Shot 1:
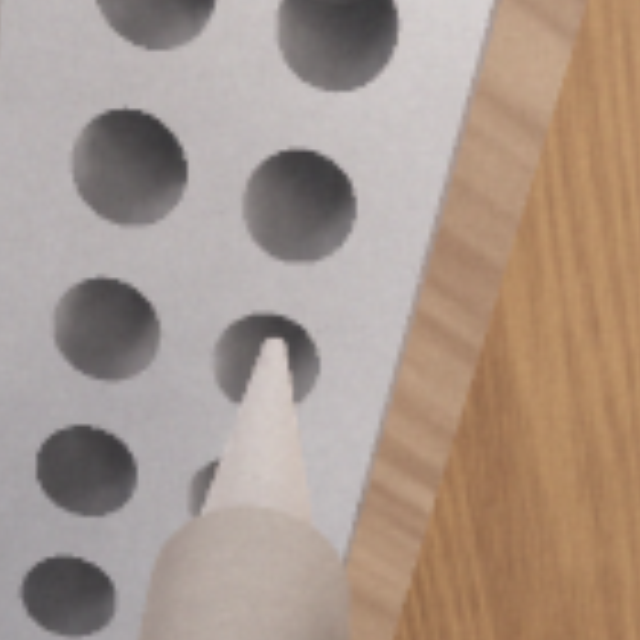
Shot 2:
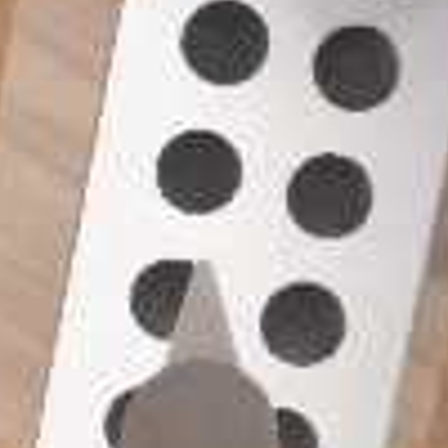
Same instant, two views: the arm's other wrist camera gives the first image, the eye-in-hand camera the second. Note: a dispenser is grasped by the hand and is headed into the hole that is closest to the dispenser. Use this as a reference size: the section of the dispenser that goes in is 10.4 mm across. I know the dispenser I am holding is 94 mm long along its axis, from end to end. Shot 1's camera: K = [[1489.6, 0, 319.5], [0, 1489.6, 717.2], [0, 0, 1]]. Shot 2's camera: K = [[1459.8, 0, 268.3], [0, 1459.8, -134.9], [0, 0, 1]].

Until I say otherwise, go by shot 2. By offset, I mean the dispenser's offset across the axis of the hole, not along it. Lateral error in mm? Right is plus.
1.3 mm
